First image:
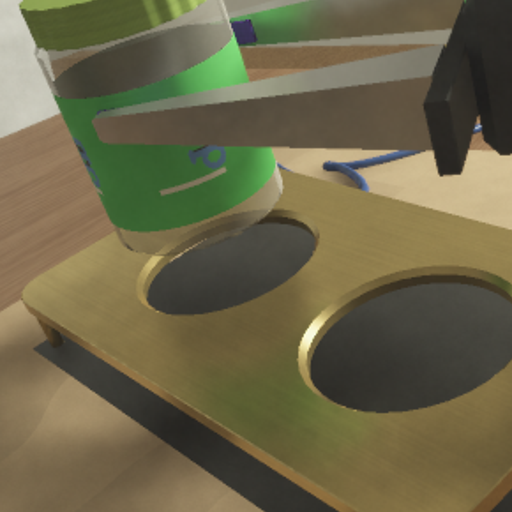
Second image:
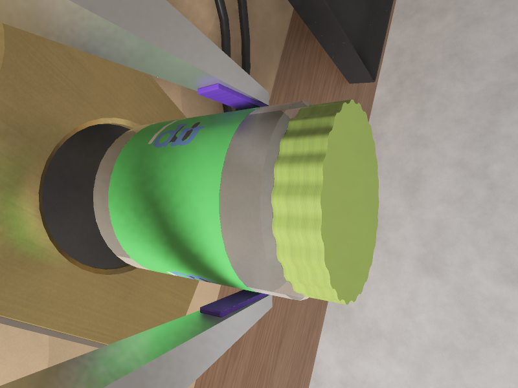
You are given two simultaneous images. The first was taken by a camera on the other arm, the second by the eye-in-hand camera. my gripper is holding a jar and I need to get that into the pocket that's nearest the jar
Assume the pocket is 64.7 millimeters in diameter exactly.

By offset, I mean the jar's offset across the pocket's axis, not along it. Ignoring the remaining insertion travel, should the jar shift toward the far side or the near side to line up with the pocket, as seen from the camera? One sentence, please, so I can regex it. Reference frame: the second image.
It should shift toward the near side.
